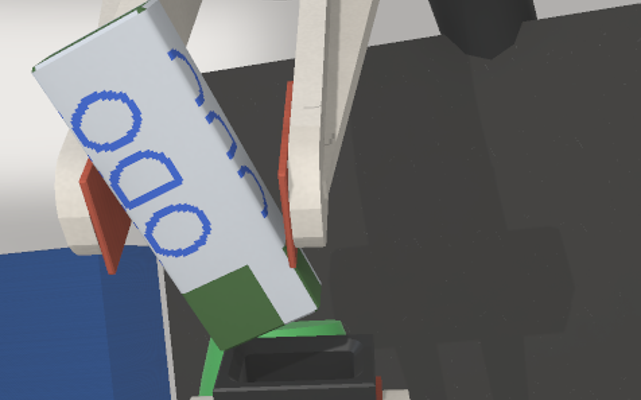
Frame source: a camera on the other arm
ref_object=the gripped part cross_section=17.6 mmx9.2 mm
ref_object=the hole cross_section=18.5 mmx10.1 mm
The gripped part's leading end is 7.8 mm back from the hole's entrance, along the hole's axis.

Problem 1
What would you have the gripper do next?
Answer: Tilt the gripped part's back end 24.0° right, pivoting on its tip. Shift the gripped part 3.3 mm right. Then guide it straight in.
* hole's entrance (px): (297, 359)
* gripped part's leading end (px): (272, 318)
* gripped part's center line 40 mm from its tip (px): (127, 86)
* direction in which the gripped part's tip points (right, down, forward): [0.44, 0.77, 0.47]
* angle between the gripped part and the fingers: 77.9°
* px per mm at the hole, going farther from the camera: 3.1
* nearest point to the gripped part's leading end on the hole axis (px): (293, 316)
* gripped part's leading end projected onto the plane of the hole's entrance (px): (276, 361)
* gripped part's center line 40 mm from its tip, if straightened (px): (246, 53)
